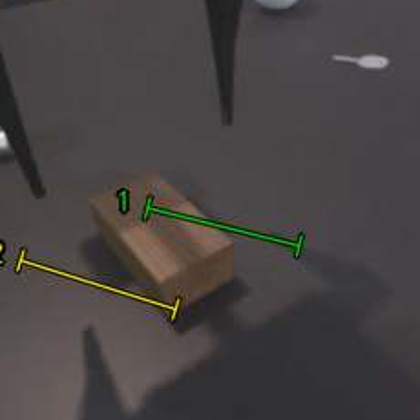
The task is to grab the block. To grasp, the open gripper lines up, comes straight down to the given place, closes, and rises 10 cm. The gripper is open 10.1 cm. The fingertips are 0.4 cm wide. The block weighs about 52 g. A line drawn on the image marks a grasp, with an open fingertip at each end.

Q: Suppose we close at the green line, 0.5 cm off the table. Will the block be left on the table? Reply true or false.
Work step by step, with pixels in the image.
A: Open fingertips: (147, 208) and (299, 245)
Way in: a finger hits the block at (140, 185).
Answer: true
